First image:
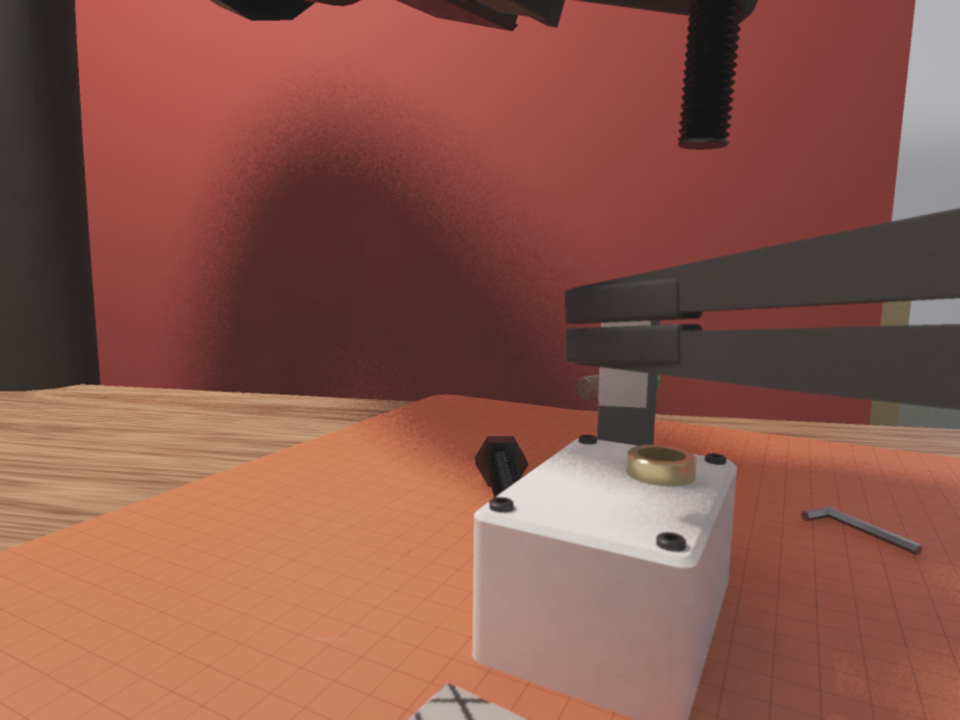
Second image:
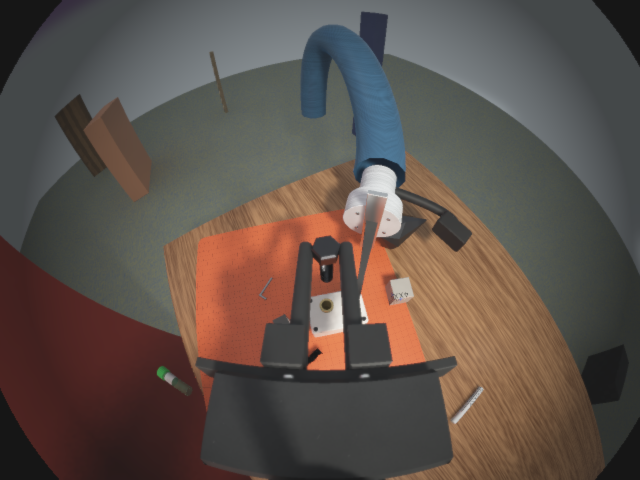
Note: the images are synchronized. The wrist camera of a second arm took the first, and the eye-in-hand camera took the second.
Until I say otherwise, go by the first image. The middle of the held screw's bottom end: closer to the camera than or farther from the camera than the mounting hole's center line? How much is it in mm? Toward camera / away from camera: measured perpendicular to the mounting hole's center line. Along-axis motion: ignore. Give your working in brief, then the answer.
The first image: lower end at [702, 145], mounting hole at [661, 454]
The second image: lower end at [326, 277], mounting hole at [326, 305]
Let g be the gap along the axis, d the offset away from the first image's camera, and s the offset to the right in the first image
s ≈ 5.3 mm
In the first image it looks 73.4 mm out along the axis: 0.96 g + 0.29 d = 73.4
In the second image it looks -0.1 mm across the axis (right is positive): -0.92 d - 0.38 s = -0.1
Solving: g = 77.1 mm, d = -2.1 mm
Answer: Closer, 2.1 mm
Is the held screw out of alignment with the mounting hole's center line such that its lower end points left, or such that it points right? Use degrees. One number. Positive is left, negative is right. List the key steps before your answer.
Lower end at [702, 145]
30 mm back along its center line: [715, 10]
If it were straight, that would be at [711, 11]
The difference has a component of 4.0 px right
At about 4.65 px/mm, that's 4.0 / 4.65 = 0.9 mm
Its back end leans asin(0.9 / 30) = 2° that way, so its lower end points left
Answer: +2
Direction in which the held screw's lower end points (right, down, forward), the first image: [-0.04, 0.99, 0.15]
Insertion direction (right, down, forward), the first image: [-0.01, 0.99, 0.15]
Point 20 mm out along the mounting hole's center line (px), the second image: [326, 300]
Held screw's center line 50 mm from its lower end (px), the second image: [325, 249]
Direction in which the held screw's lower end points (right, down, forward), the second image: [0.01, 0.54, 0.84]
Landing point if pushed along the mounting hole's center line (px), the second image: [326, 300]
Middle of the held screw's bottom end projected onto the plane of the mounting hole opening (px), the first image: [682, 458]
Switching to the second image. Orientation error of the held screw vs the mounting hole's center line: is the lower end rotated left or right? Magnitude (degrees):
Right, 1°
